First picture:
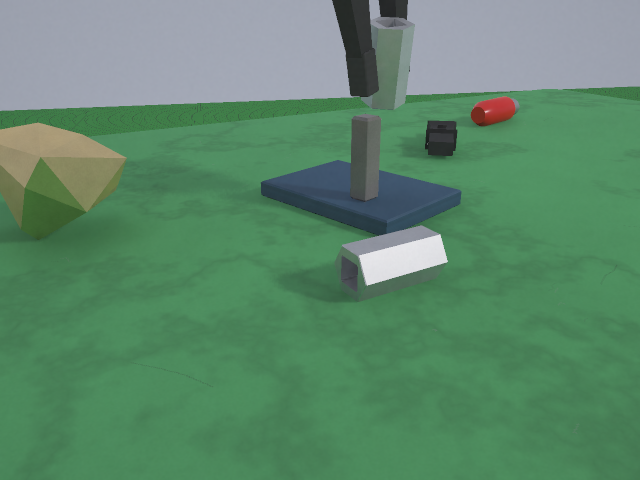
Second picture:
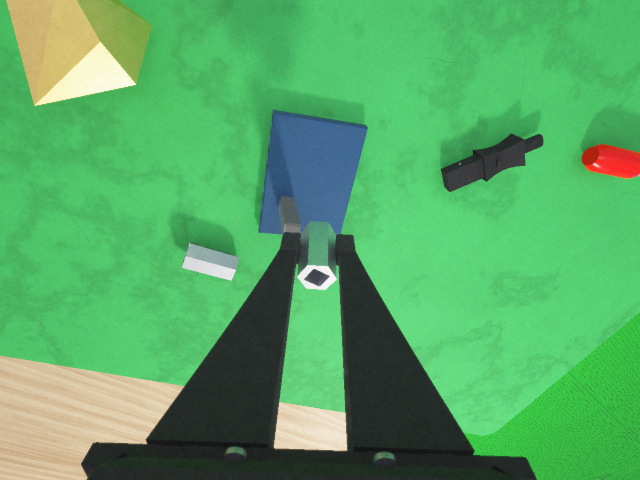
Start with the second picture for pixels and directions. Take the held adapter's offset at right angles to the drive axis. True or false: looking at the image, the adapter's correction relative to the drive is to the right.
False
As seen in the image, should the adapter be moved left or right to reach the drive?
Left
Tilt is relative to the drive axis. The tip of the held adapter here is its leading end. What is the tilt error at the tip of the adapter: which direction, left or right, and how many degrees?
Right, 12°
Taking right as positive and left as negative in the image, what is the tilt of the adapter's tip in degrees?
12°
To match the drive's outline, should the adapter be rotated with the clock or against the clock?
against
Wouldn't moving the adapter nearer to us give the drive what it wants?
Yes
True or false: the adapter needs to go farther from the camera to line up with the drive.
False
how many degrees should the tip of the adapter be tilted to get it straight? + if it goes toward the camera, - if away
-7°
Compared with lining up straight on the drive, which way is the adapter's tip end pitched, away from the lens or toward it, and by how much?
Toward the lens, 7°
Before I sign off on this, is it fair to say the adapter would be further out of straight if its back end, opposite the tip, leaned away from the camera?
Yes
